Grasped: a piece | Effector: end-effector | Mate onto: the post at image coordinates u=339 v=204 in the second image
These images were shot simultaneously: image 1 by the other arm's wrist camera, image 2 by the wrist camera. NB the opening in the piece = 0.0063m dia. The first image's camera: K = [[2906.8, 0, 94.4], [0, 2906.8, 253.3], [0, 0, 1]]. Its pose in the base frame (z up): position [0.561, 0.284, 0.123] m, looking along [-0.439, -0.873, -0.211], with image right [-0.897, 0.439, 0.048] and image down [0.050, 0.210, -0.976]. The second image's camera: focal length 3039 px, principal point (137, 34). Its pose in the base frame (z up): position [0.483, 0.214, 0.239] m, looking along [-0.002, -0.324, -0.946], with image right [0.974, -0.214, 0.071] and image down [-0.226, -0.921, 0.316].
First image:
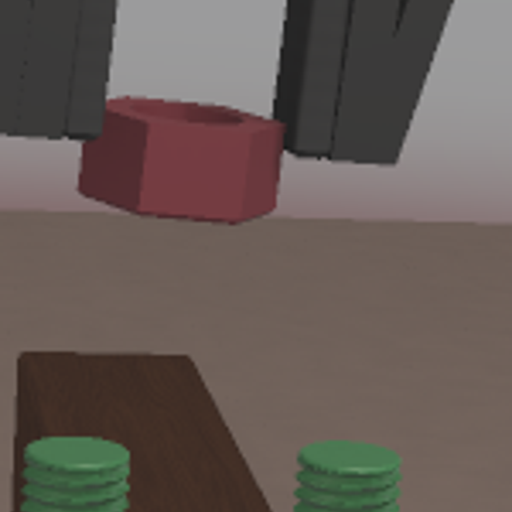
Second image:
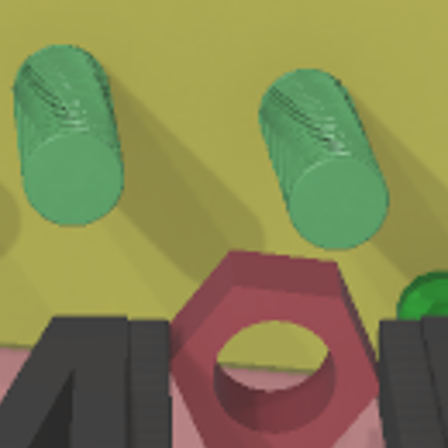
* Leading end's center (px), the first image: (176, 205)
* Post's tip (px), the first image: (77, 450)
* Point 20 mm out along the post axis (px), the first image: (95, 90)
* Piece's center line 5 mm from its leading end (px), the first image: (187, 115)
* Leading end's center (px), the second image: (270, 336)
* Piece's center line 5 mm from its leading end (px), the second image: (274, 376)
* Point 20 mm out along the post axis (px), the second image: (392, 350)
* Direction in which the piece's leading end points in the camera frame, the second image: [0.00, -0.32, 0.95]
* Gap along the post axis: 13.3 mm
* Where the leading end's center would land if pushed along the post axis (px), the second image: (244, 240)
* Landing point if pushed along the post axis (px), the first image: (163, 438)

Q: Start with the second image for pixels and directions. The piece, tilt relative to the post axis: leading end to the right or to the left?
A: Right

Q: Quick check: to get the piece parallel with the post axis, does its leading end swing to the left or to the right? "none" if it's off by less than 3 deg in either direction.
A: Left
